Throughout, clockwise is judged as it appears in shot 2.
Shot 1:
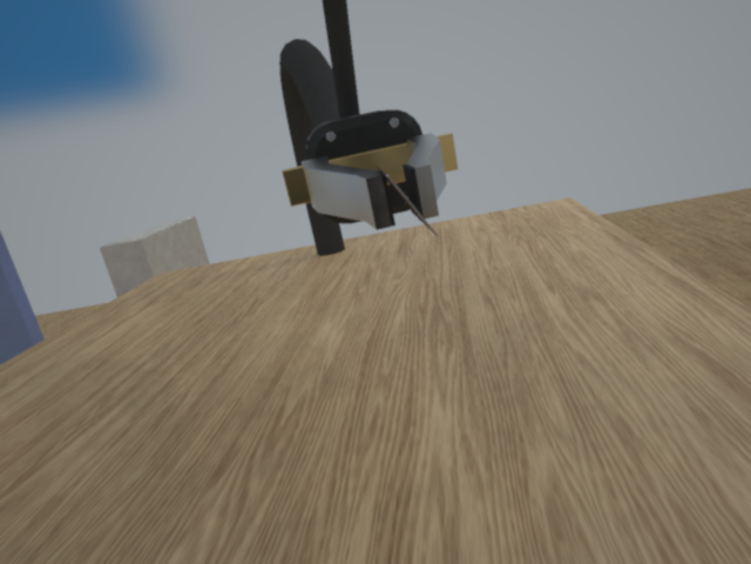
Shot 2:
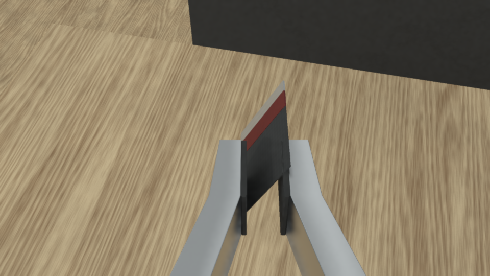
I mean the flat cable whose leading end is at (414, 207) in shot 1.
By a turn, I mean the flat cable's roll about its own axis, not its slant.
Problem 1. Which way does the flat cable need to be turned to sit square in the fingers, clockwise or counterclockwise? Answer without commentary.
counterclockwise

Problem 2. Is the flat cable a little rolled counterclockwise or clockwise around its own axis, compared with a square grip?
clockwise
